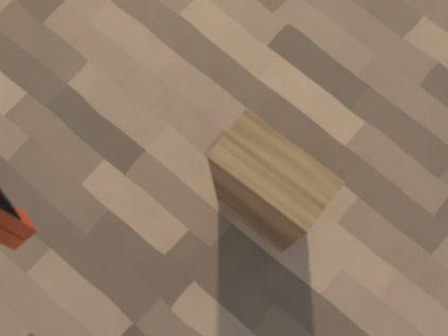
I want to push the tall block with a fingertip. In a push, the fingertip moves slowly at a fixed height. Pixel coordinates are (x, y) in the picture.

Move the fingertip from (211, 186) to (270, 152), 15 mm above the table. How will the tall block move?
It slides, and turns clockwise by about 20° (seen from above).
